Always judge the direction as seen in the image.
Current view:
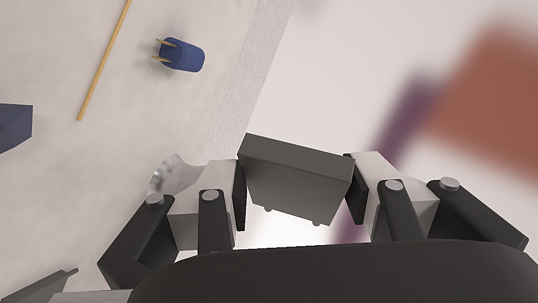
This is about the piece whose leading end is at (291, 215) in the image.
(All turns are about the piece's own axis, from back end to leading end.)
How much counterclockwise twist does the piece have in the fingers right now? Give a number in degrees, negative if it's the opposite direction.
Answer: -21
